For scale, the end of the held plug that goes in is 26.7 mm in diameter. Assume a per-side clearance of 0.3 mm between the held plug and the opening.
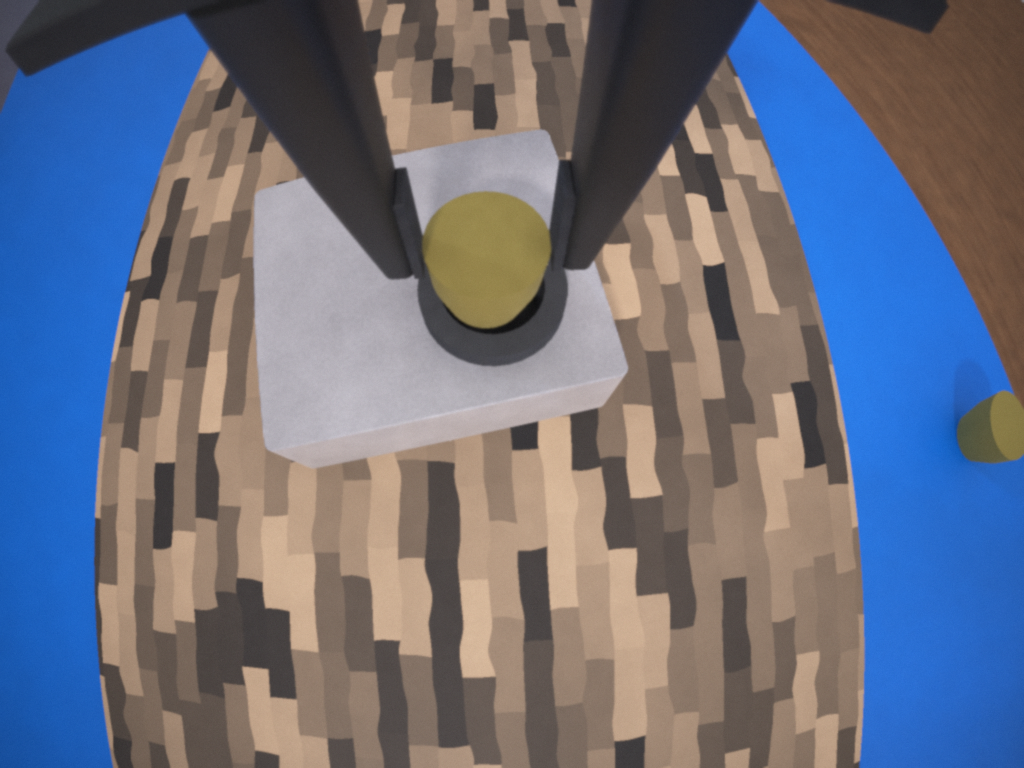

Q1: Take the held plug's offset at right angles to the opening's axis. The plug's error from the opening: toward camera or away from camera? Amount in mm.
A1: Toward camera, 1.9 mm.
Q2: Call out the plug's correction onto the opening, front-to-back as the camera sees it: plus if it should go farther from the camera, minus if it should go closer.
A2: +1.9 mm
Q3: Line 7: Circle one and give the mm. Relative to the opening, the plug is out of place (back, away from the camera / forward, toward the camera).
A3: Forward, toward the camera, 1.9 mm
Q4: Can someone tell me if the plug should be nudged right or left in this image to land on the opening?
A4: It should be nudged right.
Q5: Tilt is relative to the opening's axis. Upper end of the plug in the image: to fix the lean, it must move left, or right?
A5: left
